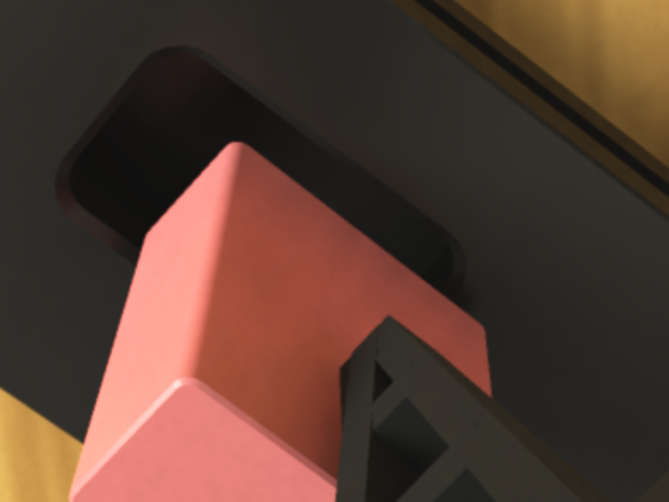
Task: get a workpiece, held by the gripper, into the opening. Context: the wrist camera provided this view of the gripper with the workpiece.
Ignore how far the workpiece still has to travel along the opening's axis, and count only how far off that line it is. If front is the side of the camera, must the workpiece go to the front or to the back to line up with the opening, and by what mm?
To the front, 4.5 mm.
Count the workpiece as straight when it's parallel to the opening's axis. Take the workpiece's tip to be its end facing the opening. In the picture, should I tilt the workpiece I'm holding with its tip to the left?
Yes
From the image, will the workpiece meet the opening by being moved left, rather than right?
Yes
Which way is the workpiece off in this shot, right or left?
It's off to the right.
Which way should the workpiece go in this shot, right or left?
It should go left.
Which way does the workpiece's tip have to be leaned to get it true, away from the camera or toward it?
Away
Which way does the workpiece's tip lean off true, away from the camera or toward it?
Toward
